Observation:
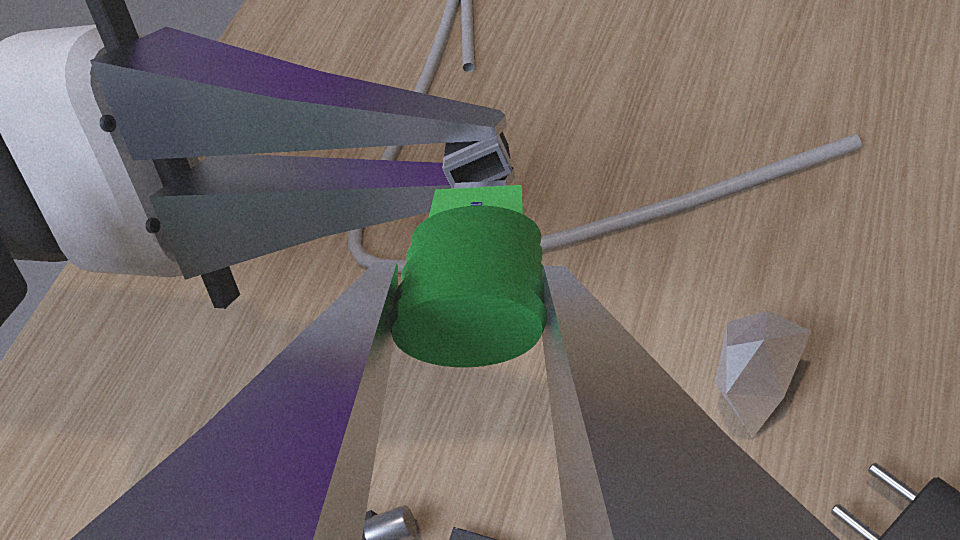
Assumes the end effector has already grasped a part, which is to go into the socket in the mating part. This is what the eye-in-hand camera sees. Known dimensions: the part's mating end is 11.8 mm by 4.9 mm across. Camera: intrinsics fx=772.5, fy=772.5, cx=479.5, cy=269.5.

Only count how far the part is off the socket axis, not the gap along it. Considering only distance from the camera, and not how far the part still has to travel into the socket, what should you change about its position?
Move it closer to the camera

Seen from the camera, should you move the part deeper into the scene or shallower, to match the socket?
Shallower

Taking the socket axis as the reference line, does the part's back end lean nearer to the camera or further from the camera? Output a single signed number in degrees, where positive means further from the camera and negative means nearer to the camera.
1

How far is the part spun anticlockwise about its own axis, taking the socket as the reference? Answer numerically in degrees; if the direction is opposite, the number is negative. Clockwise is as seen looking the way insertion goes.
-20

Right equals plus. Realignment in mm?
-1 mm

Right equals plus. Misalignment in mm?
1 mm

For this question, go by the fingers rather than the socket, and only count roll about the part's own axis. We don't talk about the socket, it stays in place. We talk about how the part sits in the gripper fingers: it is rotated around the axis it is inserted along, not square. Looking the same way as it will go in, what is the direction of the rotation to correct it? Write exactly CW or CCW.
CW

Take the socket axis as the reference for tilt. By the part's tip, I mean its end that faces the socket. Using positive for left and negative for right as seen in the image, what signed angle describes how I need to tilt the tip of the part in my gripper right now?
2°

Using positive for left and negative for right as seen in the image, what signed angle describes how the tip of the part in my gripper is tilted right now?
-2°
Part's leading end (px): [481, 191]
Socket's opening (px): [477, 170]
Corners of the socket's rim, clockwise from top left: [449, 171], [496, 150], [505, 170], [458, 190]
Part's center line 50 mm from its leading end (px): [470, 292]
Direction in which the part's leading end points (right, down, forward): [0.04, -0.45, 0.89]
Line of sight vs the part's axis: 21°
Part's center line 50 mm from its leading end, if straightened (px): [482, 285]
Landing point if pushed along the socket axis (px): [480, 176]
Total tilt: 3°
